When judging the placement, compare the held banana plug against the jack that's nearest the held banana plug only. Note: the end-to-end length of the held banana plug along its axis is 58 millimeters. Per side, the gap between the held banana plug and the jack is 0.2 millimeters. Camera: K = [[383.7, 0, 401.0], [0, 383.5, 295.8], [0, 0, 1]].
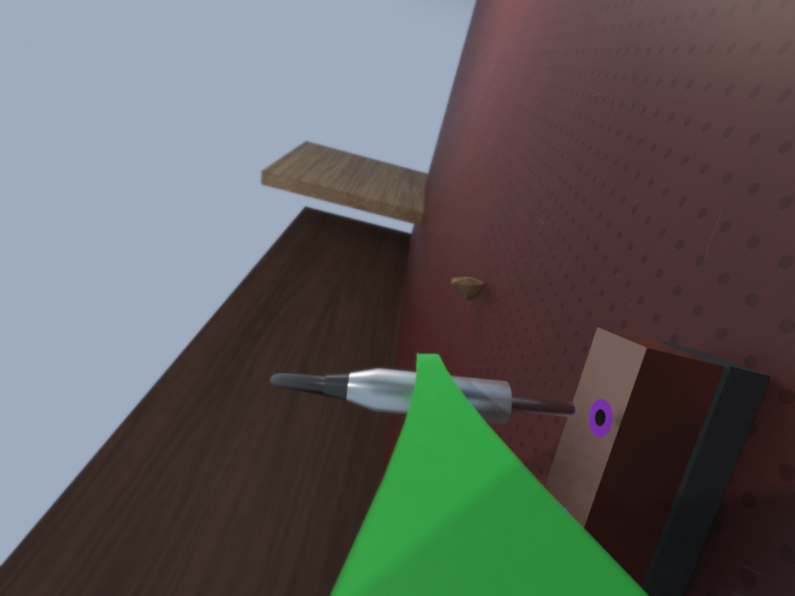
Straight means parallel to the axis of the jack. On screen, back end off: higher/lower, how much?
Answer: Lower, 7°
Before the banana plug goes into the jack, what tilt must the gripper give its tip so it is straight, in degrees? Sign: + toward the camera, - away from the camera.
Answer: -3°
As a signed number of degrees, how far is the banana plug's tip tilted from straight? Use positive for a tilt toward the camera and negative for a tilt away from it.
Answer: +3°
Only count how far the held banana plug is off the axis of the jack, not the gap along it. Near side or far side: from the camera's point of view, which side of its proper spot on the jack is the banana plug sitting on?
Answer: Far side
